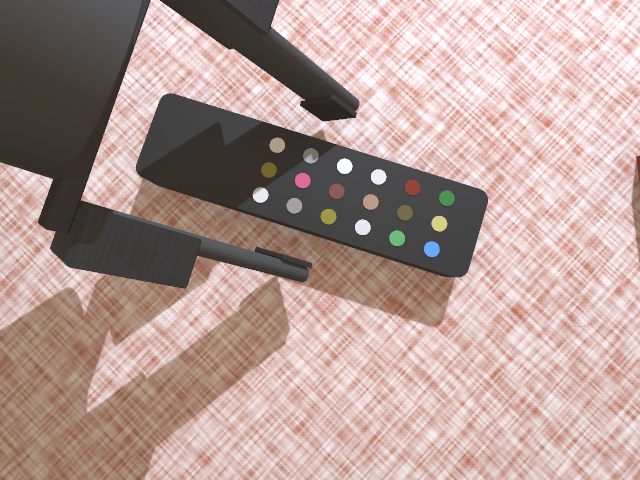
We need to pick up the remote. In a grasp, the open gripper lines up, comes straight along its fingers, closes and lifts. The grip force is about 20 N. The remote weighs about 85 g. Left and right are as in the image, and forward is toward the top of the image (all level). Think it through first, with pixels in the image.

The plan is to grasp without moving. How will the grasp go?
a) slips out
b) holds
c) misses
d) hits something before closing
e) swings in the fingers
Open fingertips: (297, 258) and (339, 120)
Their height above the table: 14 mm
Way in: clear.
The fingers overlap it by 15 mm from their tips.
Width at the pads: 41 mm
Once gripped, the pads press on it head-on.
Weight: about 85 g
Center of mass: (311, 187)
The pads can hold that.
Answer: b
